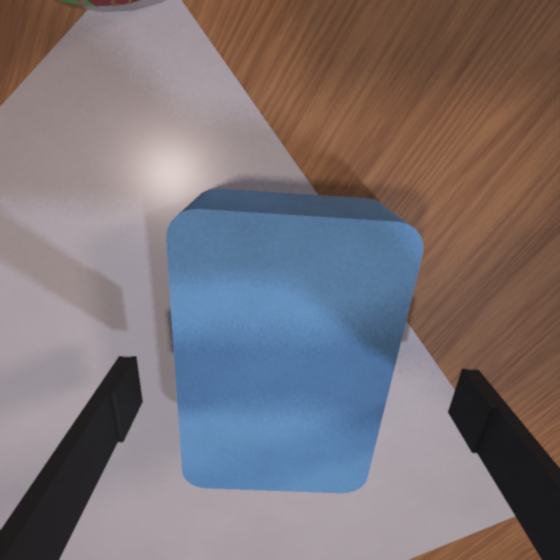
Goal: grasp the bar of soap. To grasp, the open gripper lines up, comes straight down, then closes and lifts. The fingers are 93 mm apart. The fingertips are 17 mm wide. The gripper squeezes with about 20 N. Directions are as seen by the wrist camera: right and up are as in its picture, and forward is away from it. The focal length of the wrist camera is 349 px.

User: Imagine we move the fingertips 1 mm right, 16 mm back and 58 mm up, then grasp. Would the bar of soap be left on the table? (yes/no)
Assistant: yes

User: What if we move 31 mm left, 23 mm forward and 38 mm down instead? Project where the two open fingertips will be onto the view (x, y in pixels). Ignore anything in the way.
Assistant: [79, 466] and [338, 473]
